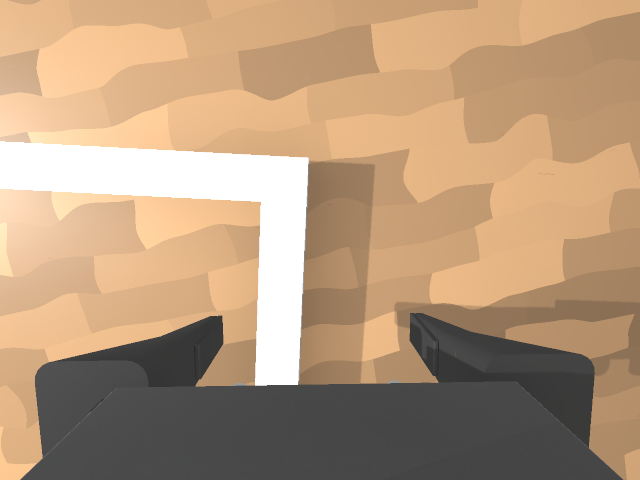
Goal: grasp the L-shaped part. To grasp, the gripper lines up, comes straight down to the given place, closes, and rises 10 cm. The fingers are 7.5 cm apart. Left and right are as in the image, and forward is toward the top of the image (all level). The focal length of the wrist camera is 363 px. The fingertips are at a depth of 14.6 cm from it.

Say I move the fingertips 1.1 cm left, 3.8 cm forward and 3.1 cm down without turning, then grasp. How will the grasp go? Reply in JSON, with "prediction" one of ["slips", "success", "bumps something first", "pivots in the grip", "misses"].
{"prediction": "misses"}

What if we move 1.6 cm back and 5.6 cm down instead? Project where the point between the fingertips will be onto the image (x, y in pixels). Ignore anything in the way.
(316, 319)

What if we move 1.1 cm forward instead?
(316, 301)

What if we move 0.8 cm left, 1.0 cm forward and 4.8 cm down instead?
(300, 278)

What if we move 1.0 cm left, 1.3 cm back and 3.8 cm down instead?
(296, 326)

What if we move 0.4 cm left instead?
(307, 328)

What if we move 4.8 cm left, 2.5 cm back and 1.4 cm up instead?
(187, 407)
